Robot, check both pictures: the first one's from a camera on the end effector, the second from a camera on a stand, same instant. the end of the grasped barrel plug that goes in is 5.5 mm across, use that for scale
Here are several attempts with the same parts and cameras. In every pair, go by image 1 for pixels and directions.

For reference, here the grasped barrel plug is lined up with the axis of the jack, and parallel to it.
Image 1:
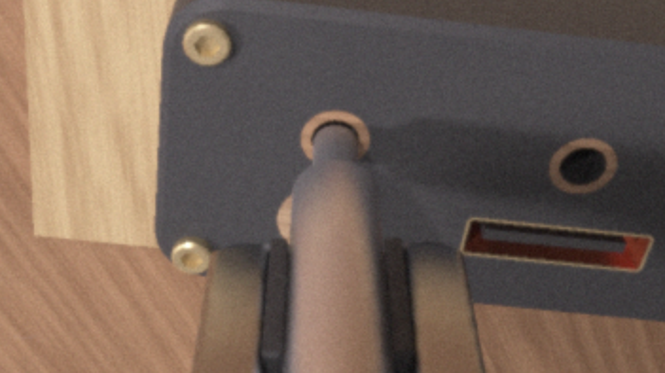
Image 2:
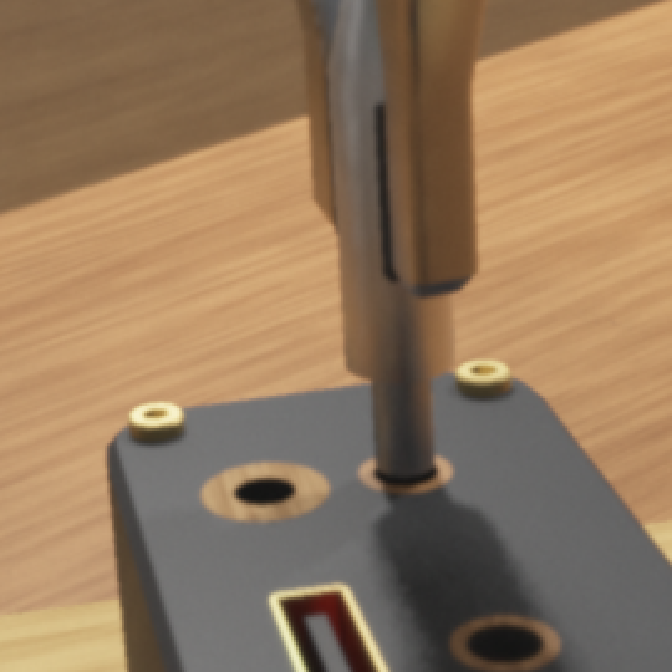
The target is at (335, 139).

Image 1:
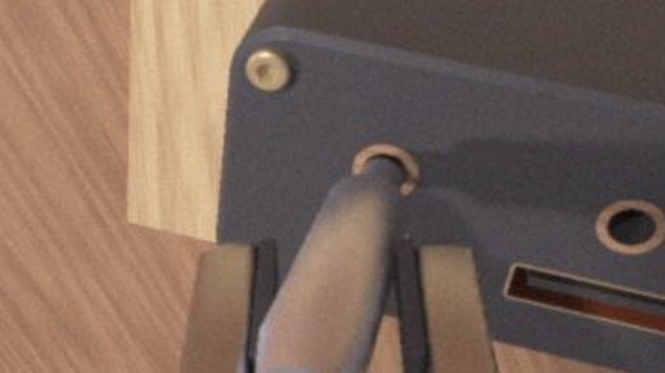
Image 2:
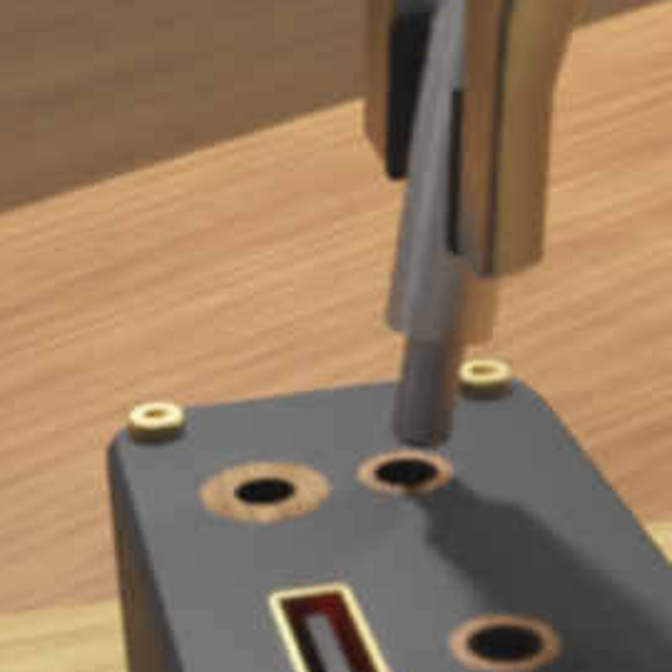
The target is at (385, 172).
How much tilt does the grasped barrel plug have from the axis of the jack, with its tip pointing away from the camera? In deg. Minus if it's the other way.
12.5

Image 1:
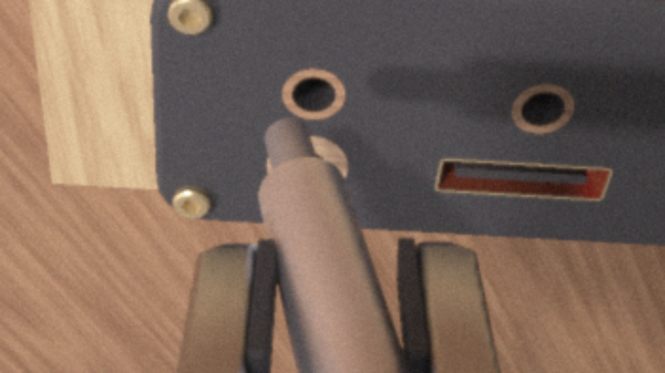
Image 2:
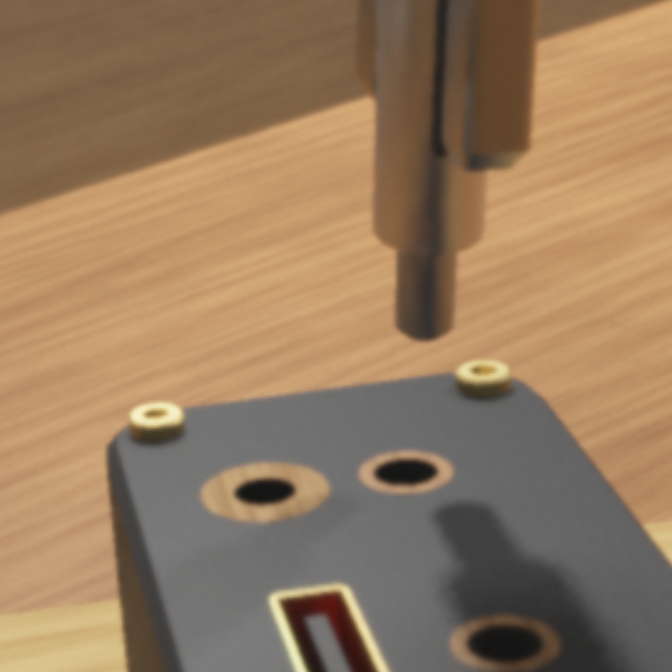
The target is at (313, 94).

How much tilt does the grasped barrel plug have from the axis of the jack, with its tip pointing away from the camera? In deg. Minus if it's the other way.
1.0

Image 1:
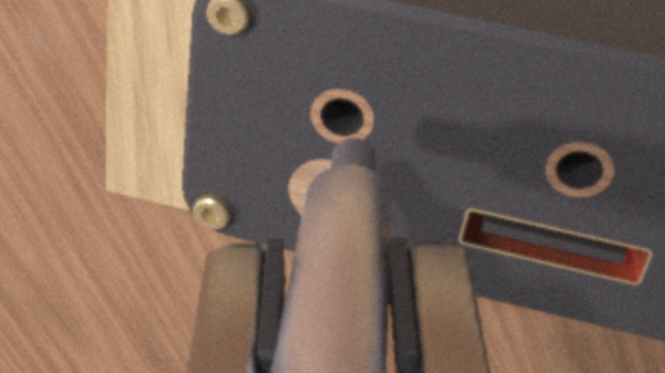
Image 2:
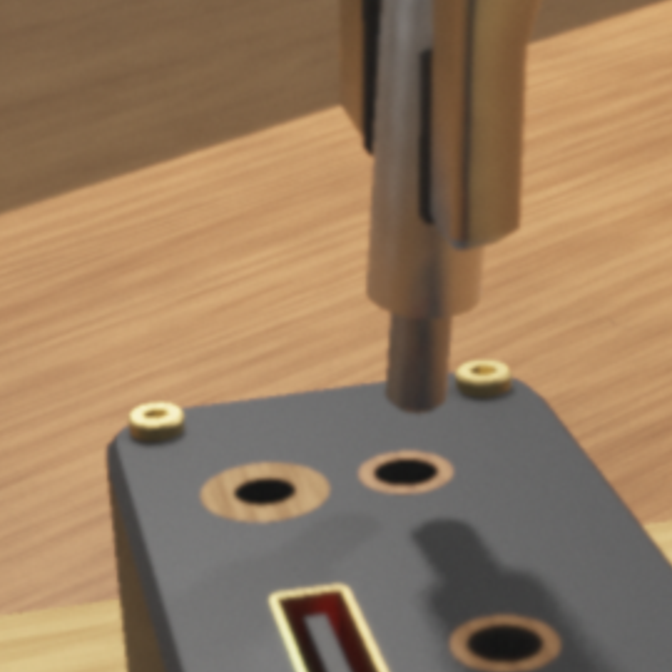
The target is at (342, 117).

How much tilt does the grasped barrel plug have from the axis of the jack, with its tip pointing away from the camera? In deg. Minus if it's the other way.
5.3

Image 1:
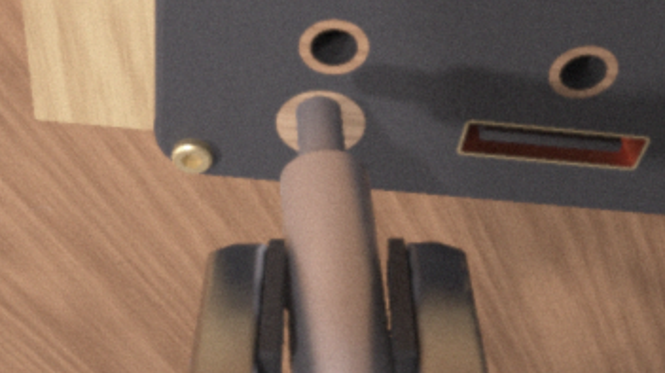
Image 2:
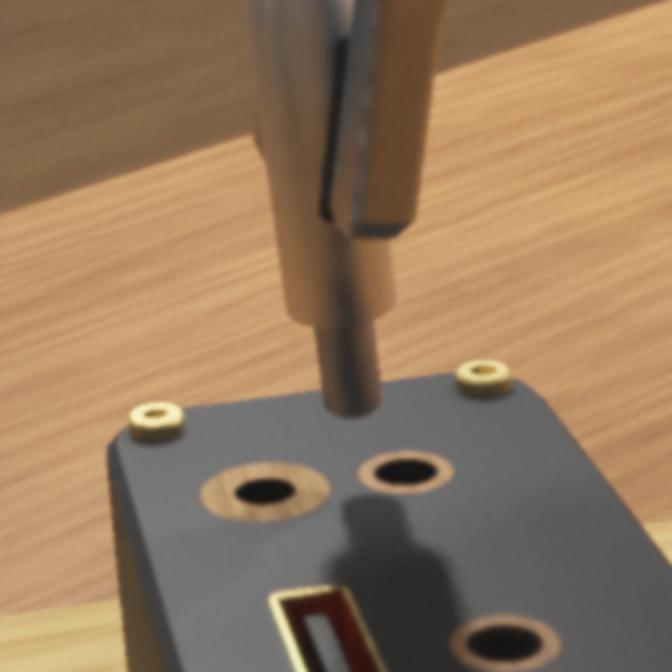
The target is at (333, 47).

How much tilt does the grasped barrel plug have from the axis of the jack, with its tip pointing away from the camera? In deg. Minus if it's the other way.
-5.0

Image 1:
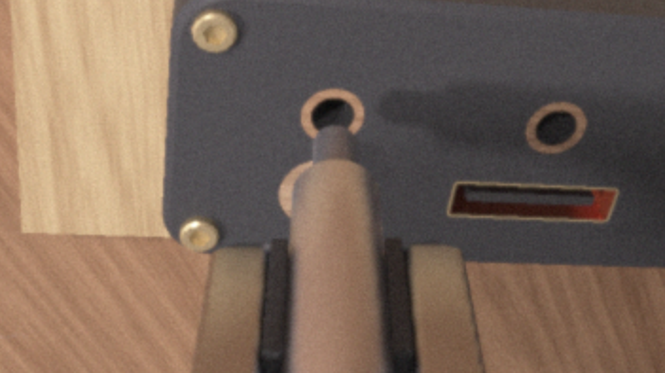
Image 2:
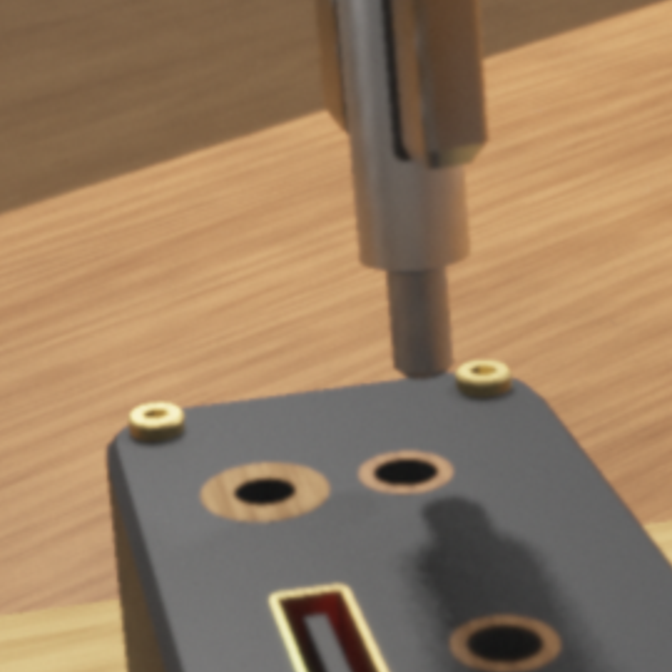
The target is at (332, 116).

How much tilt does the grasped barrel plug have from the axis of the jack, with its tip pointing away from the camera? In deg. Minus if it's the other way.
1.2
